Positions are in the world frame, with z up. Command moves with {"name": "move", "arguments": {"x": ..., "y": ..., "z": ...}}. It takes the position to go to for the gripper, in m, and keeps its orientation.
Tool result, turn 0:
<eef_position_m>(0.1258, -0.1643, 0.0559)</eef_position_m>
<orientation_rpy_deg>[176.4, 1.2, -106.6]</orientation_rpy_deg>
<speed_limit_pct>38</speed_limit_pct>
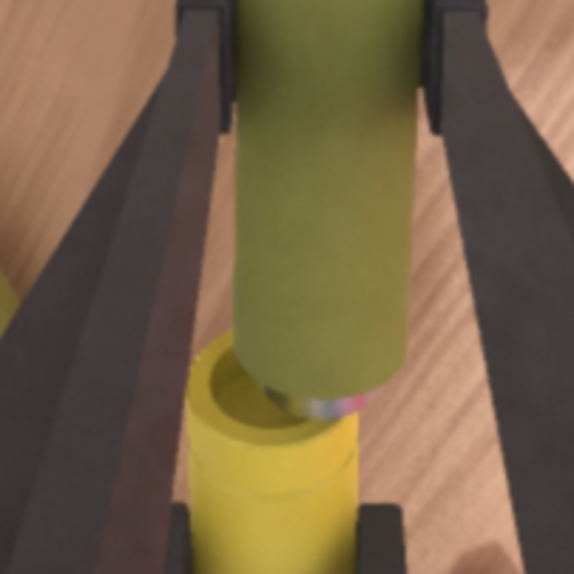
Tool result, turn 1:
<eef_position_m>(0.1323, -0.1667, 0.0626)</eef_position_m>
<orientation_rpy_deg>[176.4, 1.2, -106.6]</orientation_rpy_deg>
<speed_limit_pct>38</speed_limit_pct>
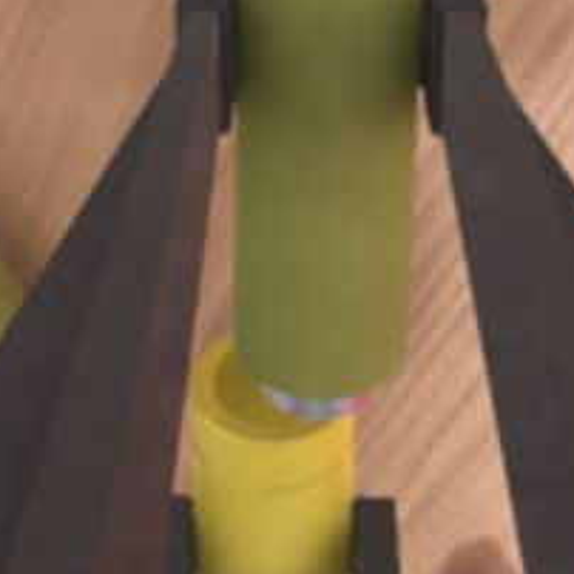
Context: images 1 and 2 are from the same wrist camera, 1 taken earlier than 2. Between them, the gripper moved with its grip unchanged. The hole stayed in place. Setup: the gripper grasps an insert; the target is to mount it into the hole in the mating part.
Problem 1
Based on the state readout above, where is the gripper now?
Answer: (0.1323, -0.1667, 0.0626)
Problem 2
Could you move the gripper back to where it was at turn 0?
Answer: {"name": "move", "arguments": {"x": 0.1258, "y": -0.1643, "z": 0.0559}}
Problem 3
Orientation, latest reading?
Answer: [176.4, 1.2, -106.6]
